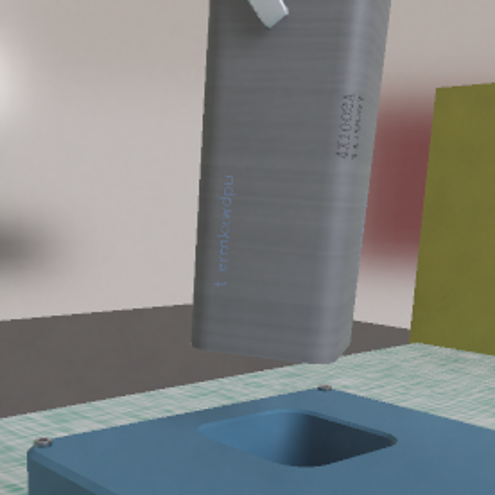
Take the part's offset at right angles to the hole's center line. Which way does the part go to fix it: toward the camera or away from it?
Toward the camera, 7.3 mm.
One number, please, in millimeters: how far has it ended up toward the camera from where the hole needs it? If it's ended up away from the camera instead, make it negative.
-7.3 mm
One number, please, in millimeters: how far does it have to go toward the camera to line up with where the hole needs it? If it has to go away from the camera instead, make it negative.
+7.3 mm
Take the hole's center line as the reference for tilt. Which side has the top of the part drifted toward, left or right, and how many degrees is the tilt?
Right, 1.9°
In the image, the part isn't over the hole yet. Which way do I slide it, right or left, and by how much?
Right, 7.9 mm
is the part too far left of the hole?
yes
